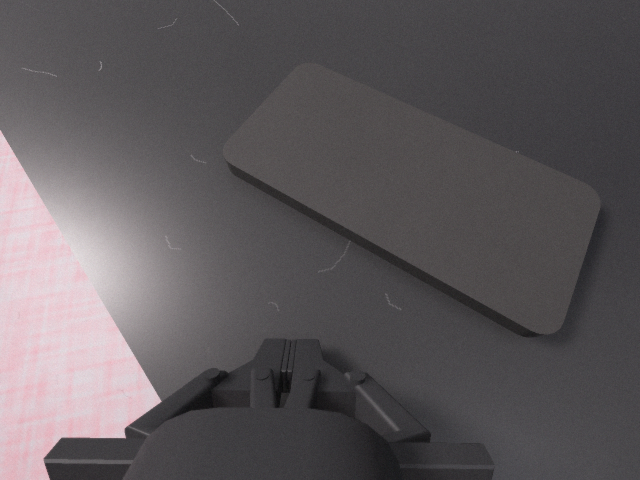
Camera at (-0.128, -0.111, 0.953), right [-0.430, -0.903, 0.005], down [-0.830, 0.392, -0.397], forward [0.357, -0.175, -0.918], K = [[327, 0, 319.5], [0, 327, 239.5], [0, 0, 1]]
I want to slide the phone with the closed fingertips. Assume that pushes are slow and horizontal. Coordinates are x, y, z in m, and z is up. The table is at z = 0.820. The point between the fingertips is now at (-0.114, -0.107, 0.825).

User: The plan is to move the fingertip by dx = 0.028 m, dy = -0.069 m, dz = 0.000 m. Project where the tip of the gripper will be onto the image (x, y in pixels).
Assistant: (410, 218)

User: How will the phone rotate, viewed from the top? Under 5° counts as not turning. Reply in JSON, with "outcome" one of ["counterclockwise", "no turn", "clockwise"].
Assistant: {"outcome": "counterclockwise"}
